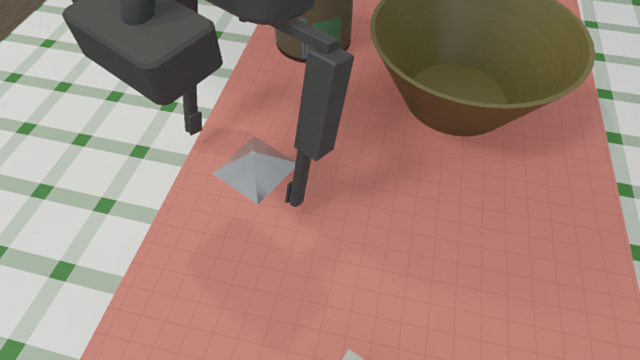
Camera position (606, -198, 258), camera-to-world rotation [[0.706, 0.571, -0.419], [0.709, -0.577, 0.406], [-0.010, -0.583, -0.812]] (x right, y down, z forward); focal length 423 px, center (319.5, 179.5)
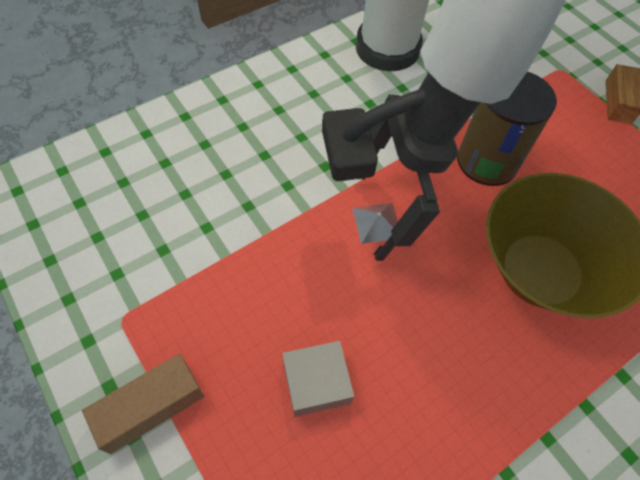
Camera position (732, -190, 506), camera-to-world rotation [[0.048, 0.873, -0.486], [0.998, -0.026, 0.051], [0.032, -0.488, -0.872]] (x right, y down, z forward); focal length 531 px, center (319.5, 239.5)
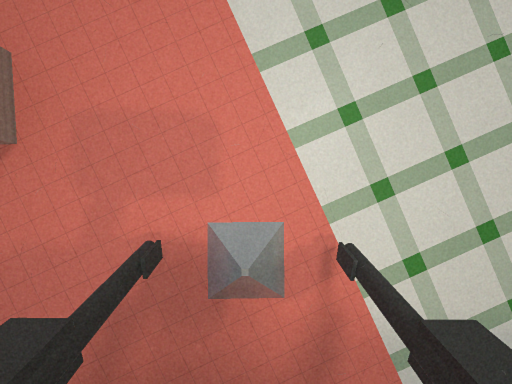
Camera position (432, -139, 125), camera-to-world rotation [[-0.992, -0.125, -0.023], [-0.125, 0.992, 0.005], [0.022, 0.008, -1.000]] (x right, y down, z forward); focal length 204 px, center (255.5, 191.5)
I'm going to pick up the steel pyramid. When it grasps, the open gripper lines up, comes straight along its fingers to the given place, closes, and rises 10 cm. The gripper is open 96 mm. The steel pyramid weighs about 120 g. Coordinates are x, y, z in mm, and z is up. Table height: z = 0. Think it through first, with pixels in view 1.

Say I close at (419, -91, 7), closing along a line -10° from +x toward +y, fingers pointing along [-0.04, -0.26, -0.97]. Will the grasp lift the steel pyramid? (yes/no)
Open fingertips: (221, 114) and (283, 193)
Their height above the table: 7 mm
Way in: clear.
The fingers overlap it by 11 mm from their tips.
They meet a corner or a slope.
That's too steep for friction to hold.
Answer: no
